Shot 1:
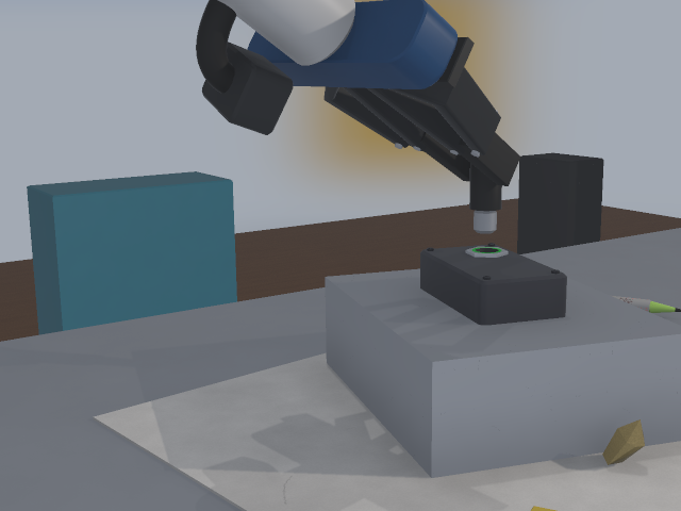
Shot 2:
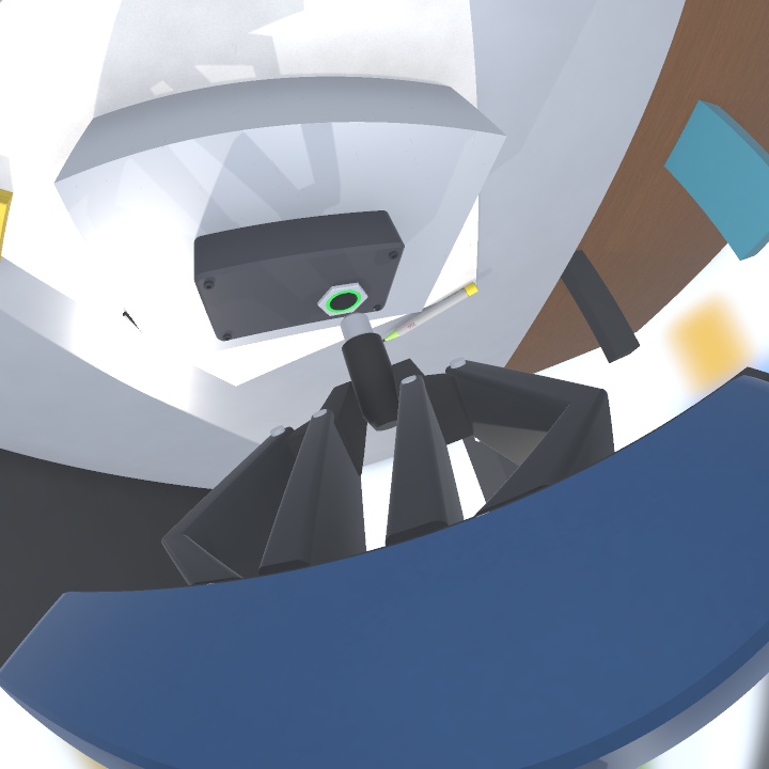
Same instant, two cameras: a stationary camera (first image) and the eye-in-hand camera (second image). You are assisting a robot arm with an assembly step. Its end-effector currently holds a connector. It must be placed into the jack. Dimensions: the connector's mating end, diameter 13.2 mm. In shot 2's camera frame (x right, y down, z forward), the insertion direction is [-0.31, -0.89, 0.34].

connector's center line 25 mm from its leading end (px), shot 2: [369, 366]
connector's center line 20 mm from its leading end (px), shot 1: [485, 198]
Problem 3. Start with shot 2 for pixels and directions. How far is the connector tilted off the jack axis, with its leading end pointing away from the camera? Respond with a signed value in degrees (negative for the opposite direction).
0.0
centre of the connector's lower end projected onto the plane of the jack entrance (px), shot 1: [484, 249]
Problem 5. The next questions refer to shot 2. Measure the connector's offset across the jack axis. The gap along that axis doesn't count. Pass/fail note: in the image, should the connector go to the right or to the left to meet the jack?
To the left
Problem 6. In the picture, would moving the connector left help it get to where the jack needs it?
Yes
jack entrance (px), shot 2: [343, 301]
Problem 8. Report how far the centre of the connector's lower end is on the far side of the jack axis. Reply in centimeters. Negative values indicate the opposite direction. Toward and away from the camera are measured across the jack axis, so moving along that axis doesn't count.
-0.03
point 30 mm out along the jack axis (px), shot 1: [487, 199]
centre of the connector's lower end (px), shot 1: [484, 232]
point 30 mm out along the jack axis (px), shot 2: [362, 356]
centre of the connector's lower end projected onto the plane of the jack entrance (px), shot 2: [346, 300]
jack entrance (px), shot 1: [486, 250]
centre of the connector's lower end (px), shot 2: [352, 318]
